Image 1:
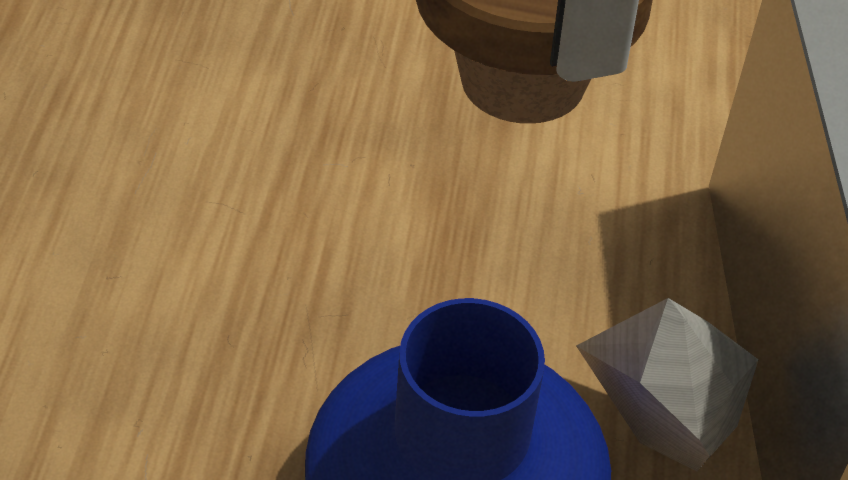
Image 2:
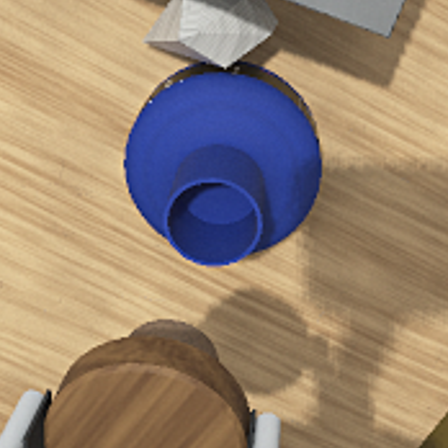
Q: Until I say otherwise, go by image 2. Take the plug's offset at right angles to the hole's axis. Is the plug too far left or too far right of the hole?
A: left

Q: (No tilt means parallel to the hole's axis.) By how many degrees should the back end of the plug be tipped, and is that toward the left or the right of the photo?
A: 2°, toward the right.

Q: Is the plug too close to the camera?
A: Yes.

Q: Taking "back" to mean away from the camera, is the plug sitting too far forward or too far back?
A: too far forward

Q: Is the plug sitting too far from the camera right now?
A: No
